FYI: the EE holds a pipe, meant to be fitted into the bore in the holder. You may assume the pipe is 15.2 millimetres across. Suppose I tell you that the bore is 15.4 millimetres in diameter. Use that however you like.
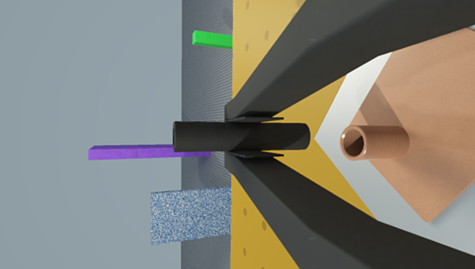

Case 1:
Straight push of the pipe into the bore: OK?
No. Swing the pipe's rear end 5.1° nearer to the camera, pivoting on its tip. Move the pipe 4 mm toward the bottom of the picture and 9 mm nearer to the camera. Then guide it straight in.

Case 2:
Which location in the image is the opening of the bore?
(352, 143)

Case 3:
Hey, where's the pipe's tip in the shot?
(303, 136)

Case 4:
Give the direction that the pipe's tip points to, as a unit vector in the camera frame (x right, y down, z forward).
[0.96, 0.00, 0.30]

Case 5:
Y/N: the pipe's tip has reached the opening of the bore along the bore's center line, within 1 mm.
No

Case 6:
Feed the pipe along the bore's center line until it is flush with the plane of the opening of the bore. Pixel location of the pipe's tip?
(340, 136)

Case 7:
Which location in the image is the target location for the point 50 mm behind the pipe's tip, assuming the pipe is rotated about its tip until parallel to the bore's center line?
(218, 136)
